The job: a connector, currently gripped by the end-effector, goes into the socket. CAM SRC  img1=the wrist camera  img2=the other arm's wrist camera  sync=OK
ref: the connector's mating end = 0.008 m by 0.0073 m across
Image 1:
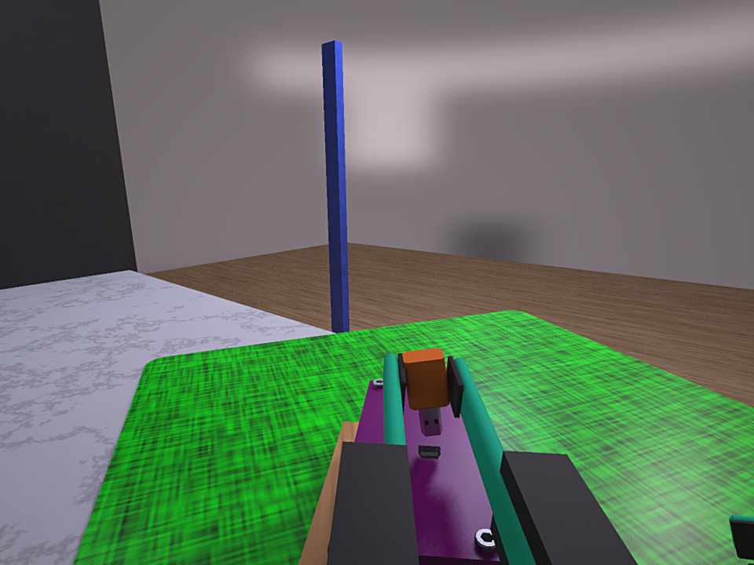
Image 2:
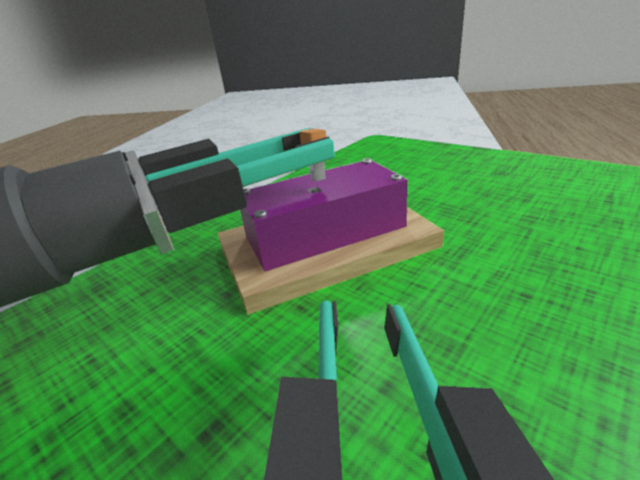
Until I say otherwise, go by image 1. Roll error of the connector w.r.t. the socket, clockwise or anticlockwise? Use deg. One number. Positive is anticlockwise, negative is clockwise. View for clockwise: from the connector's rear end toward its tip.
5

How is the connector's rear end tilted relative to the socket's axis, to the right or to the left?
Left

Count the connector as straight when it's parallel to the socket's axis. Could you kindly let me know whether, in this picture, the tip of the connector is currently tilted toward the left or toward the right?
The tip is tilted toward the right.

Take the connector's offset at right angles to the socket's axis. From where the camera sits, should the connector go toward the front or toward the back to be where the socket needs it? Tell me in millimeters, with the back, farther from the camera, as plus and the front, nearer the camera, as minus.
-2 mm

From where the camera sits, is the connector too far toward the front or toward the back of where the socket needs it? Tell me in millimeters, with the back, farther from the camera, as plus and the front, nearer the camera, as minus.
+2 mm

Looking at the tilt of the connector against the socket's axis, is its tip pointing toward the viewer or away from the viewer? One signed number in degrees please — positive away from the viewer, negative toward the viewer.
-3

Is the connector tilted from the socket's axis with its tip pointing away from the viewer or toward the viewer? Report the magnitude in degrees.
Toward, 3 deg
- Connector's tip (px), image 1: (431, 431)
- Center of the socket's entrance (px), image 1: (429, 452)
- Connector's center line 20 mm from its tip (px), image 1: (425, 381)
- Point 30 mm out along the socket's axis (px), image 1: (430, 378)
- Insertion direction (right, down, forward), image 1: [0.01, 0.97, 0.23]
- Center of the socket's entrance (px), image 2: (314, 190)
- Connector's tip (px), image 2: (317, 179)
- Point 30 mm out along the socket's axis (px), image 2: (309, 144)
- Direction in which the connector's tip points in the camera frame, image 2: [0.09, 0.91, 0.39]
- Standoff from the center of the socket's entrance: 0.007 m
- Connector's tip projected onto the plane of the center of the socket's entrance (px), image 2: (318, 189)
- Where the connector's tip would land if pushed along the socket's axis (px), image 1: (431, 448)

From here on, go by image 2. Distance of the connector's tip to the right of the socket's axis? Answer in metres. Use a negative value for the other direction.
0.003

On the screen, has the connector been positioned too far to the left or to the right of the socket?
It has been positioned too far to the right.

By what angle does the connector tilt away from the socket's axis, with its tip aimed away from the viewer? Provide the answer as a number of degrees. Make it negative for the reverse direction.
-8

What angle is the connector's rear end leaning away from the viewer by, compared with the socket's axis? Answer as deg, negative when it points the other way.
8
